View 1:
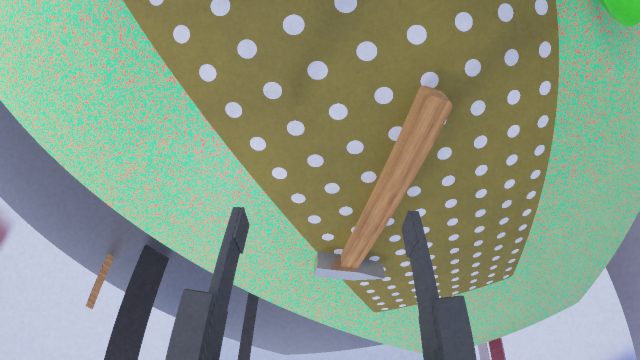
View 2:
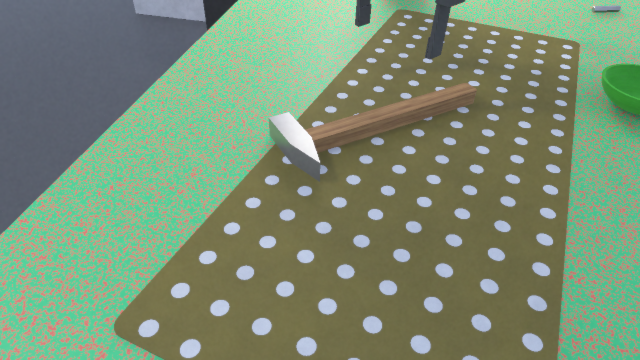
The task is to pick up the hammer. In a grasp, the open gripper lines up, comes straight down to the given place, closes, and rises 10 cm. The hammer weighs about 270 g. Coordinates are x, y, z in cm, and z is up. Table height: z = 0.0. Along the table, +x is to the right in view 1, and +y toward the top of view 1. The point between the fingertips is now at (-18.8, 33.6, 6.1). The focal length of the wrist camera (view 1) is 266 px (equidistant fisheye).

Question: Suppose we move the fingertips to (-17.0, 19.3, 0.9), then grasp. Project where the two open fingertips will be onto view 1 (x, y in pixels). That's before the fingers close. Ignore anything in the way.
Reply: (298, 260) and (381, 261)

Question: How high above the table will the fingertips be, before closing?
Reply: 0.9 cm

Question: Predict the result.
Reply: It's held firmly, and lifts cleanly.

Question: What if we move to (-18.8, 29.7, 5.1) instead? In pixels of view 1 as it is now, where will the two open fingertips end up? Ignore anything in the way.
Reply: (261, 238) and (389, 241)

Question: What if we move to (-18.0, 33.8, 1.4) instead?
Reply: (272, 163) and (403, 166)
